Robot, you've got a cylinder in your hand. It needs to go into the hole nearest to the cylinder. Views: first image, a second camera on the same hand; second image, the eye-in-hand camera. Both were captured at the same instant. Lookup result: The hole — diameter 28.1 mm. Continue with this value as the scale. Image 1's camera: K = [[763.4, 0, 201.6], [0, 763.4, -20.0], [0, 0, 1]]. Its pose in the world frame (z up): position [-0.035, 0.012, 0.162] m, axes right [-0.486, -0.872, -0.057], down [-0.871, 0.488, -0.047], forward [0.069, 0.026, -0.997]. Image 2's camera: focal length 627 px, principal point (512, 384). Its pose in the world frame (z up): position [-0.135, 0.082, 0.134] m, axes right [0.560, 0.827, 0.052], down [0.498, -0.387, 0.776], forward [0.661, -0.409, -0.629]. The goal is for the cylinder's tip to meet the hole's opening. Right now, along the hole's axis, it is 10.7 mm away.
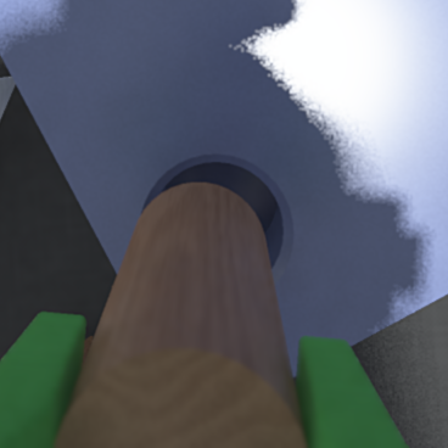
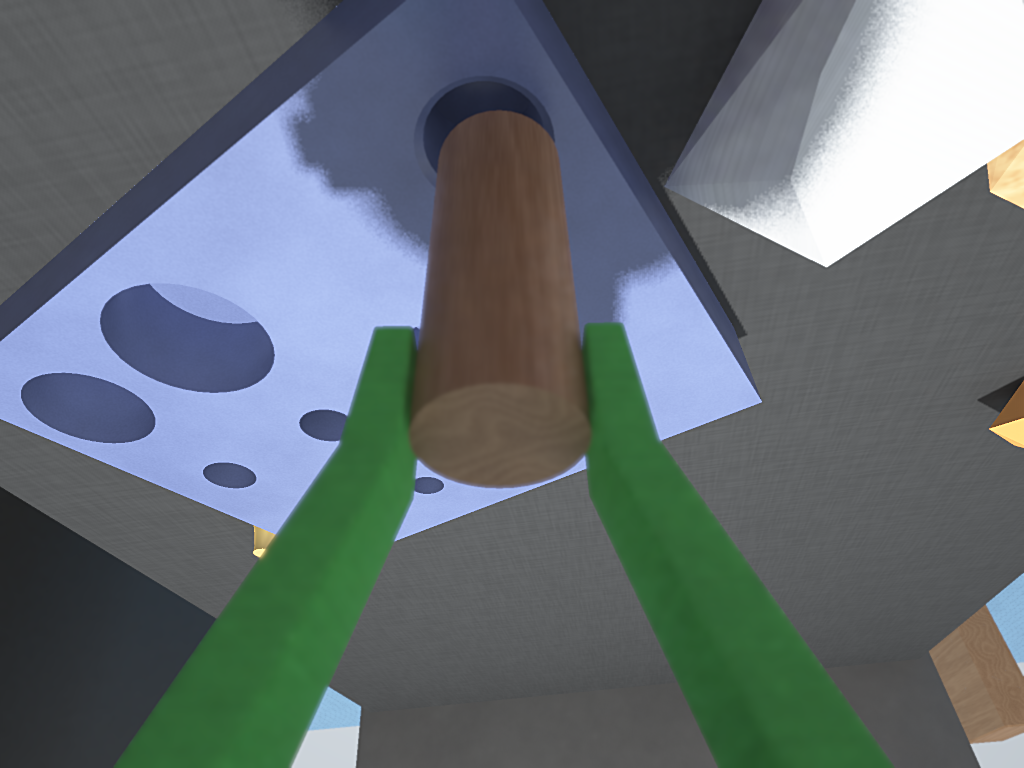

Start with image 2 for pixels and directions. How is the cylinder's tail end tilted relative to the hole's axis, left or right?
left
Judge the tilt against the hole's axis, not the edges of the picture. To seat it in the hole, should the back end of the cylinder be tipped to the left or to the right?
right
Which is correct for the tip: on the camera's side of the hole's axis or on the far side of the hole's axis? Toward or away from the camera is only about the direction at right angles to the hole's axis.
camera's side
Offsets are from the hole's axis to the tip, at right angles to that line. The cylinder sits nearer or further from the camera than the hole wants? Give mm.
Nearer, 0.7 mm.
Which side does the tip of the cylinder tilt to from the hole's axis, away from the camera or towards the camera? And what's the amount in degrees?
away, 1°
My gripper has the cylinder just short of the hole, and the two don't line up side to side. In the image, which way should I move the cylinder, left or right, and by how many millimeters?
Left, 2.9 mm
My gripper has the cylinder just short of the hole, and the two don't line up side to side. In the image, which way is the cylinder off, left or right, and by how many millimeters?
Right, 2.9 mm
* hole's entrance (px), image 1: (216, 232)
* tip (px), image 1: (198, 250)
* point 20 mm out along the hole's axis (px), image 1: (211, 263)
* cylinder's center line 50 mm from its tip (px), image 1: (188, 376)
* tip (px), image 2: (499, 169)
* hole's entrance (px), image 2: (484, 146)
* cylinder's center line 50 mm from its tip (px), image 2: (499, 335)
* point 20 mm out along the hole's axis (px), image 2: (487, 198)
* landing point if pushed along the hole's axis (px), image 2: (497, 143)
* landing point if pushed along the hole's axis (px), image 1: (201, 234)
